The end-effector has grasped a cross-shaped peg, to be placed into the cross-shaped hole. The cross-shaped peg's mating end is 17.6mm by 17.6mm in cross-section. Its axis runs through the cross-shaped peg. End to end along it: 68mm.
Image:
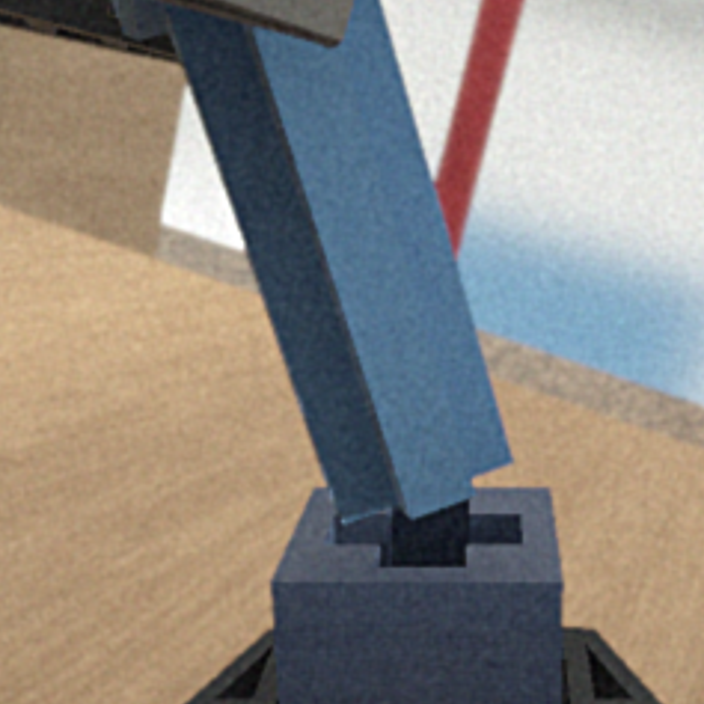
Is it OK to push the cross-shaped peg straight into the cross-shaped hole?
Not yet. Tilt the cross-shaped peg's rear end 16° right and 2° toward the camera, pivoting on its tip. Turn it 17° clockwise, as seen from its rear end. Shift the cross-shaped peg 4 mm away from the camera. Then guide it straight in.

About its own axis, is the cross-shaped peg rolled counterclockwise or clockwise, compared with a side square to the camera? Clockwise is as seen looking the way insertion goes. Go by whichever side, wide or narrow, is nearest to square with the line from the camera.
Counterclockwise
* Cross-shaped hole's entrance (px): x=425, y=529
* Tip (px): x=423, y=486
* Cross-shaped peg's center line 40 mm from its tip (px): x=290, y=68
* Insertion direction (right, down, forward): [0.00, 0.94, 0.34]
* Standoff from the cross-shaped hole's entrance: 6 mm
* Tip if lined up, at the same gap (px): x=424, y=473
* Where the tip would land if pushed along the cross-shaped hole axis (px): x=424, y=543
